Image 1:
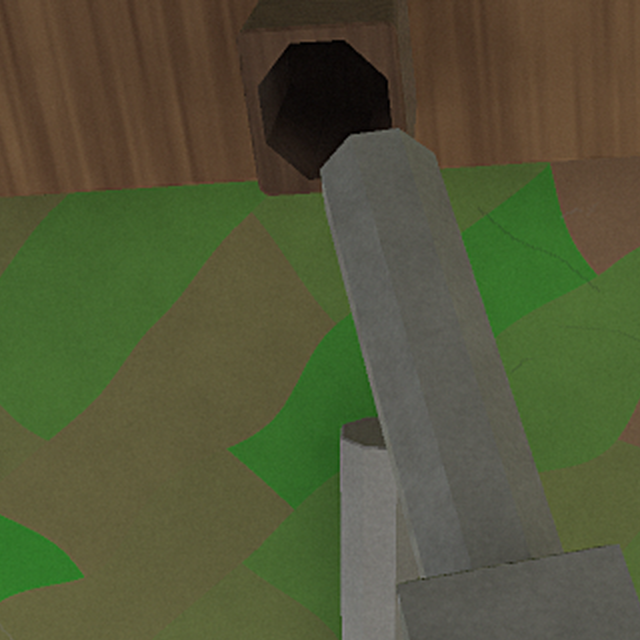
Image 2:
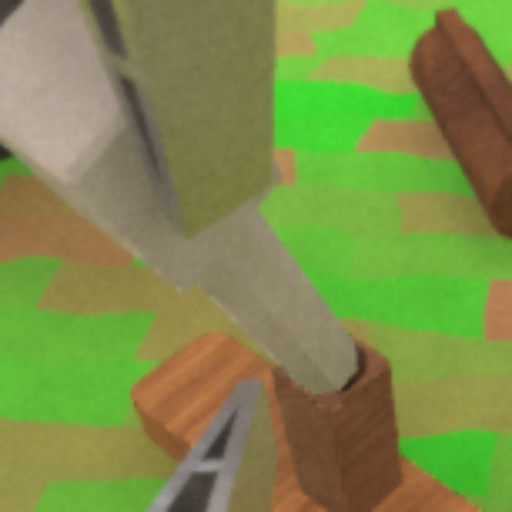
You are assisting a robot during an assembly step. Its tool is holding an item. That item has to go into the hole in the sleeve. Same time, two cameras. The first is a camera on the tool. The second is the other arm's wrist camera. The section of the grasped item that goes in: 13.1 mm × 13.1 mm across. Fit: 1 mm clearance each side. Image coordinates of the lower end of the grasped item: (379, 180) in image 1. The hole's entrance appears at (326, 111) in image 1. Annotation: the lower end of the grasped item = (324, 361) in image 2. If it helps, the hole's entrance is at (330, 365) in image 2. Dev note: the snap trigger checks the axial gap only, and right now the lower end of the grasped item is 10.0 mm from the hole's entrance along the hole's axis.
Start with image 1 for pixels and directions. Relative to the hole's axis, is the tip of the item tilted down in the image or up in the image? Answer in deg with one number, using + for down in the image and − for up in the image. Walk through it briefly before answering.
Tip at (379, 180)
50 mm back along its center line: (470, 496)
If it were straight, that would be at (359, 321)
The difference has a component of 196.1 px down in the image
At about 10.27 px/mm, that's 196.1 / 10.27 = 19.1 mm
Its tail end leans asin(19.1 / 50) = 22° that way, so its tip points up in the image
Answer: -22

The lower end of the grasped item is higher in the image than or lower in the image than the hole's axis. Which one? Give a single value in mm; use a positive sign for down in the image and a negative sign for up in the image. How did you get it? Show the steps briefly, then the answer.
Tip at (379, 180), hole at (326, 111)
Gap along the axis ≈ 10.0 mm
Pushed straight in, it lands at (381, 159)
Its miss has a component of 49.2 px down in the image
Scale that way ≈ 8.92 px/mm
Offset = 49.2 / 8.92 = 5.5 mm
Answer: 5.5

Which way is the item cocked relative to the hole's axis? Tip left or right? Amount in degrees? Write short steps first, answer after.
Tip at (379, 180)
50 mm back along its center line: (470, 496)
If it were straight, that would be at (359, 321)
The difference has a component of 98.4 px right
At about 10.75 px/mm, that's 98.4 / 10.75 = 9.2 mm
Its tail end leans asin(9.2 / 50) = 11° that way, so its tip points left
Answer: left, 11°

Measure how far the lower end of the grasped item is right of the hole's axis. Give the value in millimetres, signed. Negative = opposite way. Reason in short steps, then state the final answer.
Tip at (379, 180), hole at (326, 111)
Gap along the axis ≈ 10.0 mm
Pushed straight in, it lands at (381, 159)
Its miss has a component of 52.1 px right
Scale that way ≈ 8.48 px/mm
Offset = 52.1 / 8.48 = 6.1 mm
Answer: 6.1
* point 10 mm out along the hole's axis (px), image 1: (320, 130)
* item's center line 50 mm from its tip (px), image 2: (229, 252)
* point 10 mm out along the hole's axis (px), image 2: (323, 331)
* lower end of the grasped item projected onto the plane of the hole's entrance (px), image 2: (330, 395)

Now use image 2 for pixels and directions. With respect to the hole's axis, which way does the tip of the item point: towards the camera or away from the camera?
away
